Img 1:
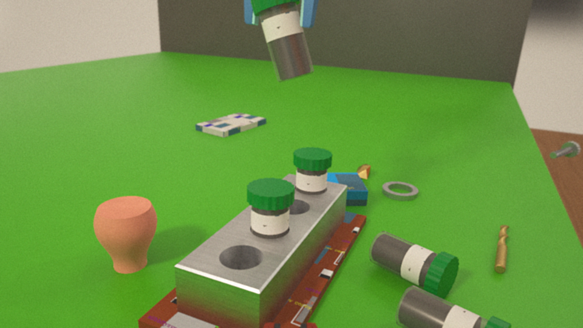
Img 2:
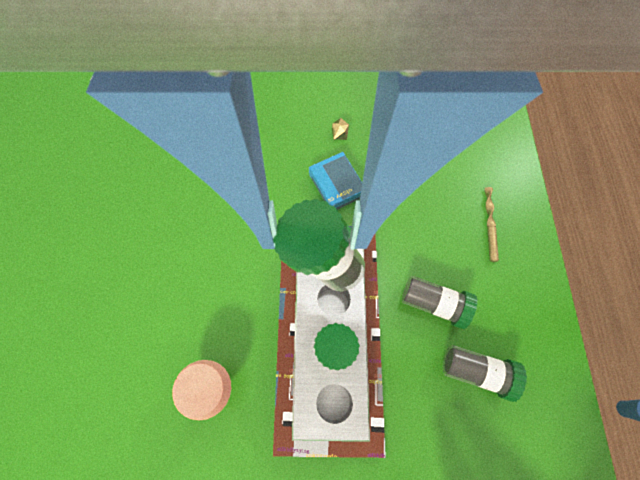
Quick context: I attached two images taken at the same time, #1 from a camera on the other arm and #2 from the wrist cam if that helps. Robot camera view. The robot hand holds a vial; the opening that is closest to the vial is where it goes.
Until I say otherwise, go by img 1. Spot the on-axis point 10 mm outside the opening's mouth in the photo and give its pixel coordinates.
[293, 192]
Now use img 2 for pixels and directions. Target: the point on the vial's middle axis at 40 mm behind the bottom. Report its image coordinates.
[315, 241]
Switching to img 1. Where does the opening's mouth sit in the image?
[292, 206]
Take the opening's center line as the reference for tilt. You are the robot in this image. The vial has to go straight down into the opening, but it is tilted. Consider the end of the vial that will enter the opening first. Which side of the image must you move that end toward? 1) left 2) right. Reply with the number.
1
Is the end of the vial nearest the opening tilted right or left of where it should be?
right
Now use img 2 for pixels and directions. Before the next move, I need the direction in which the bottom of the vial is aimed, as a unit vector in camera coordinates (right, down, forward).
[0.34, 0.33, 0.88]
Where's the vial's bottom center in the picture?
[343, 269]
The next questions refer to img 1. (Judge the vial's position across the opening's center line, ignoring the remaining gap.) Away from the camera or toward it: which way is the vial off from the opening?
toward
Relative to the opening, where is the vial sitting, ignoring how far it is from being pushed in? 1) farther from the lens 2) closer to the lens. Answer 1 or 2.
2
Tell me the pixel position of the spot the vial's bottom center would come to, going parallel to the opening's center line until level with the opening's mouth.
[291, 207]
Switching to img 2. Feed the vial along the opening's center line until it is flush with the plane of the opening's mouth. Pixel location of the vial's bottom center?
[333, 301]
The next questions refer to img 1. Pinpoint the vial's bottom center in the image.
[296, 77]
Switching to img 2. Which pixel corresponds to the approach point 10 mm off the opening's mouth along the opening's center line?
[334, 296]
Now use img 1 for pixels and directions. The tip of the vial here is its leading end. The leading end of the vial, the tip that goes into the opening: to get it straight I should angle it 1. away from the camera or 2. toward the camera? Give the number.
1
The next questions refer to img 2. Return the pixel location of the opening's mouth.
[334, 299]
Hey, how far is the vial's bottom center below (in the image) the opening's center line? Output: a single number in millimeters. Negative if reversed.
1.9
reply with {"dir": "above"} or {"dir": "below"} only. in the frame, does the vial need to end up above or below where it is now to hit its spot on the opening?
{"dir": "above"}
